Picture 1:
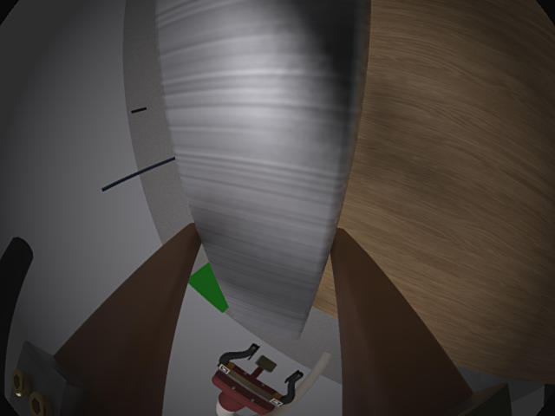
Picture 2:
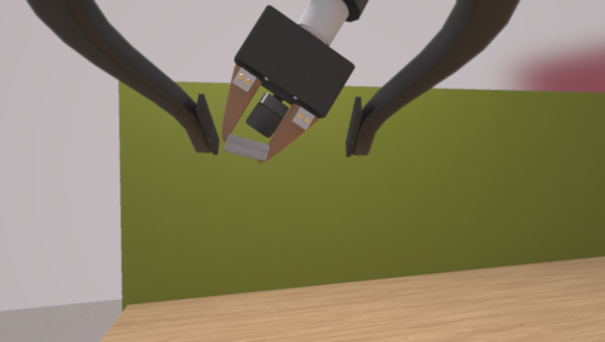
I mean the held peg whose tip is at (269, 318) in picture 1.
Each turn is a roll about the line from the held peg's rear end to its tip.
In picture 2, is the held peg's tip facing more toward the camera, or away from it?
toward
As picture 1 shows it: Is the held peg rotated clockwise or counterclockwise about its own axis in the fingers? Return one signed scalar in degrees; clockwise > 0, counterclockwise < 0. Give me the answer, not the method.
+17
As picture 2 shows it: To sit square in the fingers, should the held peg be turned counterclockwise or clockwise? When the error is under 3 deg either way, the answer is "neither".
clockwise
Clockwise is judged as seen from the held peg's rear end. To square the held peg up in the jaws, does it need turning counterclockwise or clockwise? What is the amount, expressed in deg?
counterclockwise, 17 deg
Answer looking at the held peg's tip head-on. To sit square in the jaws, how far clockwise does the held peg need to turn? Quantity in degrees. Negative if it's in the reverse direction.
+17
